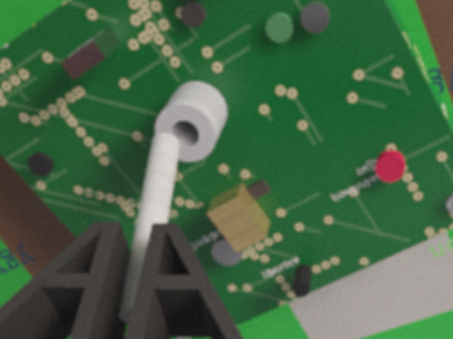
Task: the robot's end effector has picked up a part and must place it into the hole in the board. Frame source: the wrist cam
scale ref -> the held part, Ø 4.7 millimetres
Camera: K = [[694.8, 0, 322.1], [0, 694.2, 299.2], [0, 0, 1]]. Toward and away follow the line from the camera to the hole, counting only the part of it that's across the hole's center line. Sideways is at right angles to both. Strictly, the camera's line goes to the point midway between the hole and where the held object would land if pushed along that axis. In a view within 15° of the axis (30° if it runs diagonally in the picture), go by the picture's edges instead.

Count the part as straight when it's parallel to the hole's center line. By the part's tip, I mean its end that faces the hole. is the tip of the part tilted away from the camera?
no
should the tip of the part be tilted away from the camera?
yes
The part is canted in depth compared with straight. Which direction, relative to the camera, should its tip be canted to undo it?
Away from the camera
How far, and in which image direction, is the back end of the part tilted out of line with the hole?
14° to the right
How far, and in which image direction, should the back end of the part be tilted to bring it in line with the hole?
14° to the left
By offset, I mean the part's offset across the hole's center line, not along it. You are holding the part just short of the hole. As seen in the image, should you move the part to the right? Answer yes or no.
Yes
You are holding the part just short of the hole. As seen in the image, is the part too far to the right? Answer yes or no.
No
